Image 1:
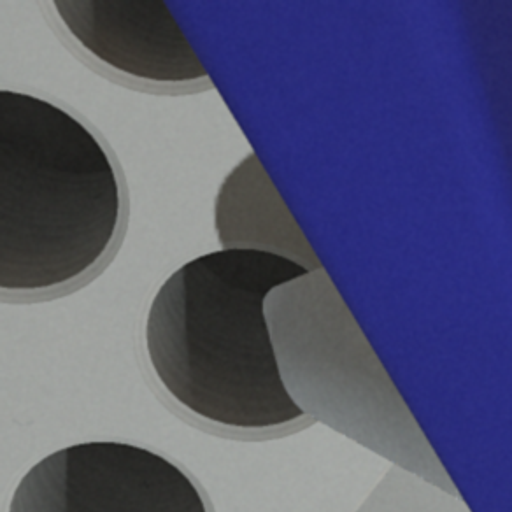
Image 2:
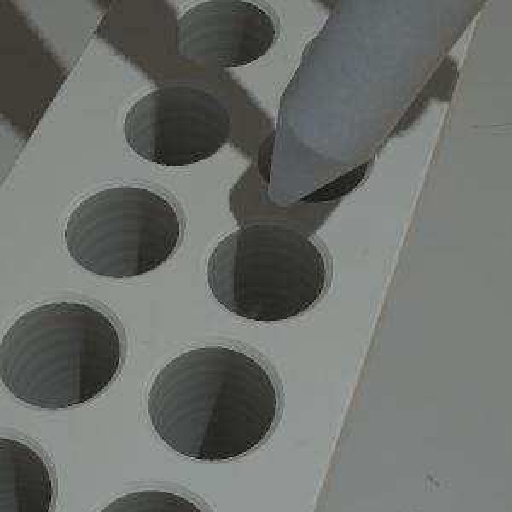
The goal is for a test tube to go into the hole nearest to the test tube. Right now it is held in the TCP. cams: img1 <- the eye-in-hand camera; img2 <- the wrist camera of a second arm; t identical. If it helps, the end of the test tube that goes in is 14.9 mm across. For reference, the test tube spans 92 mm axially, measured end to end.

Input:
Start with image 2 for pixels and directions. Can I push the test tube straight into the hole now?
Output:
Not yet. Swing the test tube's back end 26° left and 14° closer to the camera, pivoting on its tip. Shift the test tube 0.0013 m left and 0.0072 m closer to the camera. Then slide it straight in.
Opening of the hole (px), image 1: (247, 343)
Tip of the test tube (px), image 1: (282, 305)
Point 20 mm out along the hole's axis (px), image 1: (234, 426)
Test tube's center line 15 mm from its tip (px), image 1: (369, 347)
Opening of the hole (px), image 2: (266, 267)
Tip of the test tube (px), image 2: (278, 197)
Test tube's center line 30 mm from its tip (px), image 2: (400, 16)
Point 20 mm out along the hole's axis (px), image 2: (271, 174)
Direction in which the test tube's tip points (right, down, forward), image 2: [-0.44, 0.57, 0.70]
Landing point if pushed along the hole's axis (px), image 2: (276, 229)
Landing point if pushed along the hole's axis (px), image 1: (285, 279)
